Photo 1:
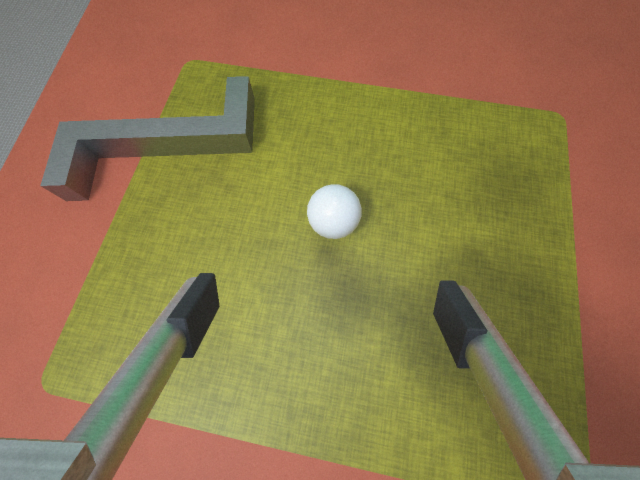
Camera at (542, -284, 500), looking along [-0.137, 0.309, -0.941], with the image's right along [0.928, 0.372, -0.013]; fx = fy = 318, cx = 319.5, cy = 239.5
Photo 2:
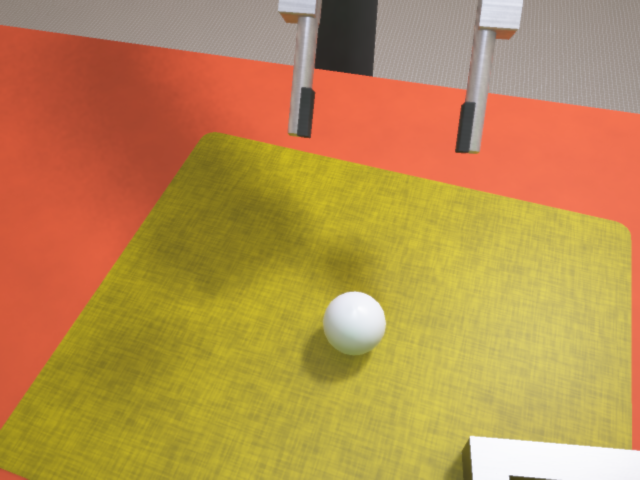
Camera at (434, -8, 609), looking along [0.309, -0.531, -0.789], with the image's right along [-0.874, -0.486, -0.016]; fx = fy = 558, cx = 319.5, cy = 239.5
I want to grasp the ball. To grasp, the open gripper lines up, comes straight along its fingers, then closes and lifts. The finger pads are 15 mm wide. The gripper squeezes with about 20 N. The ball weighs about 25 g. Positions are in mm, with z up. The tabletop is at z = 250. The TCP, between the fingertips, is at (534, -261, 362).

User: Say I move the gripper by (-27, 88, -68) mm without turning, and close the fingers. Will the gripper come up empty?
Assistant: Yes

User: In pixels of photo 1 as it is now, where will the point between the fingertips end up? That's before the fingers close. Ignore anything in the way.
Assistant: (335, 184)

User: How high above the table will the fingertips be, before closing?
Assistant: 44 mm

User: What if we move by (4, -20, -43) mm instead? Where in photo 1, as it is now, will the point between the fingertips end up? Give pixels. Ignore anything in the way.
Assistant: (319, 345)

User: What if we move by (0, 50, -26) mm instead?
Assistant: (358, 219)

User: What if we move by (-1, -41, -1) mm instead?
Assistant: (285, 388)

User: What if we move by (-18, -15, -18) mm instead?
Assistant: (280, 317)
